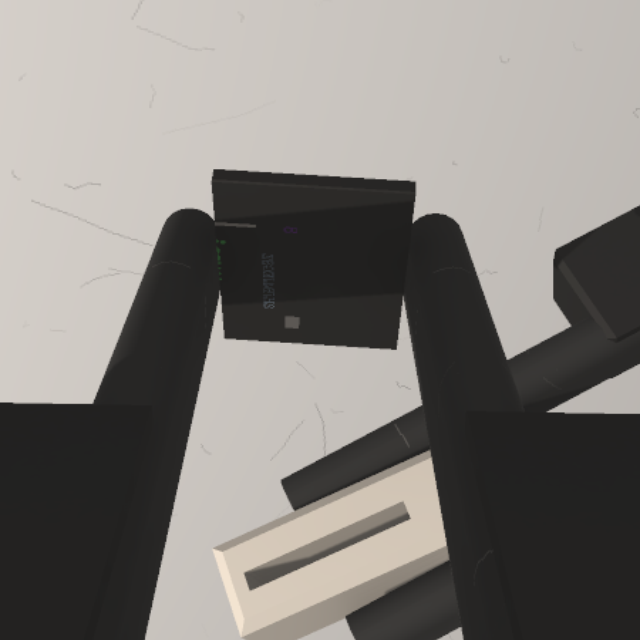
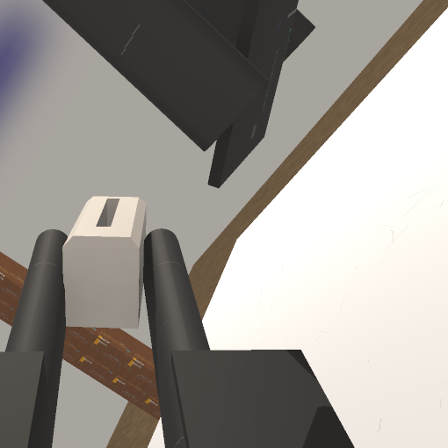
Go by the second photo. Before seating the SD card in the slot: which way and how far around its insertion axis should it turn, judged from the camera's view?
counterclockwise 23°
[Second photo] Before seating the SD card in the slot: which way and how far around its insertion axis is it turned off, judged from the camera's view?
clockwise 23°
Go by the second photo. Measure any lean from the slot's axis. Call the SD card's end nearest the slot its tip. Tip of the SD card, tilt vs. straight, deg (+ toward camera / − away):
-19°
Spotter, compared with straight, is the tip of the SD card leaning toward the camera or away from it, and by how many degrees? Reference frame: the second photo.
Away from the camera, 19°
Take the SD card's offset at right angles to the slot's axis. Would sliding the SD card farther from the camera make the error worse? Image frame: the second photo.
No
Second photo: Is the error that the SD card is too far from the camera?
No
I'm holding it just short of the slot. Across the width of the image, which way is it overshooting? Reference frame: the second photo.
To the right.
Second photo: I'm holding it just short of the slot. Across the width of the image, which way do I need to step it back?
To the left.
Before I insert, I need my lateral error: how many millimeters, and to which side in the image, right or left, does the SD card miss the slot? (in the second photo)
24.2 mm, right
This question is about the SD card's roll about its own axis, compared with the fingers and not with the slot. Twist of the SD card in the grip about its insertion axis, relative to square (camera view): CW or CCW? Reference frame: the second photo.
CW
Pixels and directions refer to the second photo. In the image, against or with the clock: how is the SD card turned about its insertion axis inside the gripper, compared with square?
with the clock
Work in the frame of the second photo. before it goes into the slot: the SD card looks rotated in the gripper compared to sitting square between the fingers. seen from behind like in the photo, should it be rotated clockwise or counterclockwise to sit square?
counterclockwise
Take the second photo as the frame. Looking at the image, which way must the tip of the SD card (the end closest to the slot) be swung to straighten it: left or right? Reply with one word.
right
